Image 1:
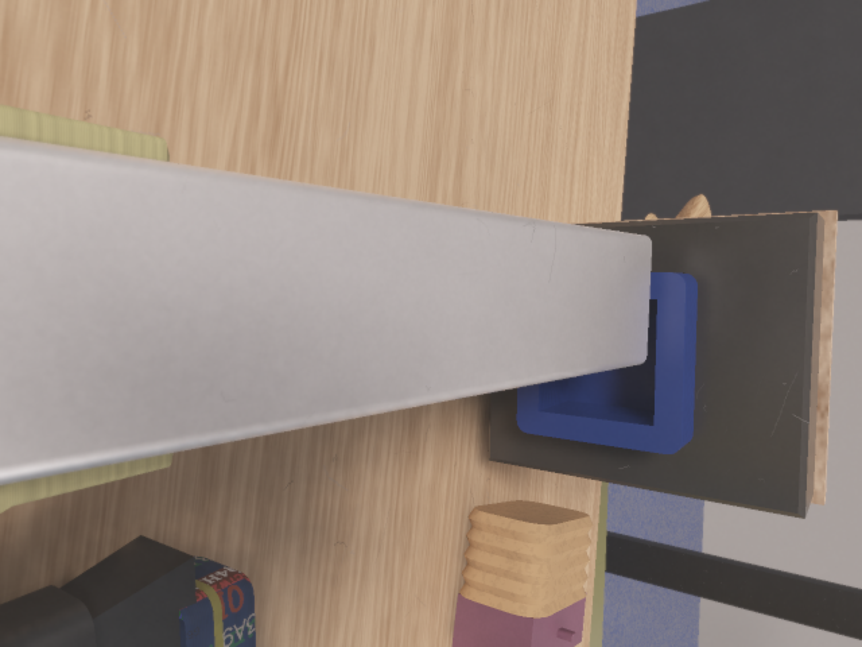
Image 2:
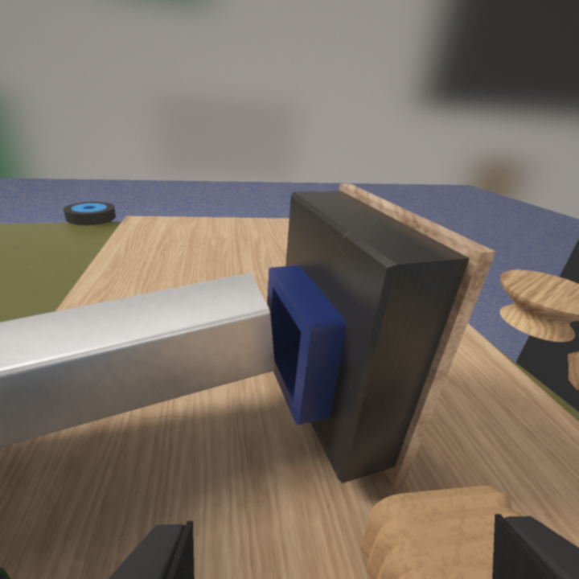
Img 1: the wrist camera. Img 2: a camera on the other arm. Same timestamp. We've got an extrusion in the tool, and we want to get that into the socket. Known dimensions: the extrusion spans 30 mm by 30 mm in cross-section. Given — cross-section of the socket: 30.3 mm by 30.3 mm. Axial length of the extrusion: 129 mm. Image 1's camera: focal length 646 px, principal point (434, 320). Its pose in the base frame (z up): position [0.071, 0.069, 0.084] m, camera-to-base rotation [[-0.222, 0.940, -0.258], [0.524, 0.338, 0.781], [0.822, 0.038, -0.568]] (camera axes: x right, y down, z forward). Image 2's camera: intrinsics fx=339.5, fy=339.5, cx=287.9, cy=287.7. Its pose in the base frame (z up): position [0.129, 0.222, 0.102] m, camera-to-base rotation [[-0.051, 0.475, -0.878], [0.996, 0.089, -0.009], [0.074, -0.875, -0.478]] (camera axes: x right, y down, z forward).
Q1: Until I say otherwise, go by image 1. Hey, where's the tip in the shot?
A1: (590, 298)
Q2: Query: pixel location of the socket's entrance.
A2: (594, 358)
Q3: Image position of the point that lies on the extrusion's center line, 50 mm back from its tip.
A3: (459, 299)
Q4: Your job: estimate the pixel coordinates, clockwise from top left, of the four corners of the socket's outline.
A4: (540, 297), (657, 299), (653, 426), (538, 411)
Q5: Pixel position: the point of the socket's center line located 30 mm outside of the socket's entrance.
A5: (542, 371)
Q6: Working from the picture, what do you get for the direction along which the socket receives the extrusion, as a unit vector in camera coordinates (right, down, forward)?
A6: [0.57, -0.04, 0.82]
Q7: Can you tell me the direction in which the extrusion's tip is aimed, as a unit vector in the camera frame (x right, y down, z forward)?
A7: [0.67, -0.03, 0.74]
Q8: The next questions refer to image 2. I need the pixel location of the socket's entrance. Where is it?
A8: (282, 342)
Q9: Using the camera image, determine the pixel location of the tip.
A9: (261, 320)
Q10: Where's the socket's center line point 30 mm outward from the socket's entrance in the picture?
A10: (198, 355)
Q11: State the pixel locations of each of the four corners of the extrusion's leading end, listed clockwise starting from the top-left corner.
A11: (249, 270), (269, 310), (275, 373), (256, 327)
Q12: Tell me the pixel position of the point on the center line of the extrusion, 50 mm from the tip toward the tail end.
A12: (128, 352)
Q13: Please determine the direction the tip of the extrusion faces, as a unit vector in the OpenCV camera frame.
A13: [0.94, -0.21, 0.26]
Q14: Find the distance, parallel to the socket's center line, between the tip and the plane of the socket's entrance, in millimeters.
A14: 3.7 mm
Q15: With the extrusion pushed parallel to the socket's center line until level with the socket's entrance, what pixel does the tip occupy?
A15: (270, 319)
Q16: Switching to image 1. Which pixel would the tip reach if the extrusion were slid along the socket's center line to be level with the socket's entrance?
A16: (595, 297)
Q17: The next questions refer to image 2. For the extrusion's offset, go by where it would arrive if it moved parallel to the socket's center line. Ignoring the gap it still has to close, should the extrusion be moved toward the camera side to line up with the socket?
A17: Yes
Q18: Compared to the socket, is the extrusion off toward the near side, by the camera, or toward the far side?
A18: Toward the far side, 12.1 mm.
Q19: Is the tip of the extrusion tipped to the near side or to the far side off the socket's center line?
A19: near side
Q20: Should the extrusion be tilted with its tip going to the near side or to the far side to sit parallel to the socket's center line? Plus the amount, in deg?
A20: far side, 5 deg
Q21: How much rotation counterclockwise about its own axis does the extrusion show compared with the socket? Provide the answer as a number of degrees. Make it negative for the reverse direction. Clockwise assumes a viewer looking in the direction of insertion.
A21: -1
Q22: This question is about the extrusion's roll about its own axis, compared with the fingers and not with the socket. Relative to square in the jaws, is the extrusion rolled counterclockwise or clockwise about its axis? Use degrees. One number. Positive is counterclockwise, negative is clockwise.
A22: -1
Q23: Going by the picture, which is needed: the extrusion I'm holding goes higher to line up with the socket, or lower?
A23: lower
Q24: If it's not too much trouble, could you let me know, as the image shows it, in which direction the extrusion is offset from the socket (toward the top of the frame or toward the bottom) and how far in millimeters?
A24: Toward the top of the frame, 9.3 mm
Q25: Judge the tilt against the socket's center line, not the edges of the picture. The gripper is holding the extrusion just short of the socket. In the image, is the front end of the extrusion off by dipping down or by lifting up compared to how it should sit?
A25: up
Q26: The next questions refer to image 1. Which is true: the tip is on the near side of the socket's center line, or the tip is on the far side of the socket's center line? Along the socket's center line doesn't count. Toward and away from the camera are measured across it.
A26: near side
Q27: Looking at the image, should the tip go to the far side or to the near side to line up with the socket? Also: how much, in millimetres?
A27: far side, 2.8 mm
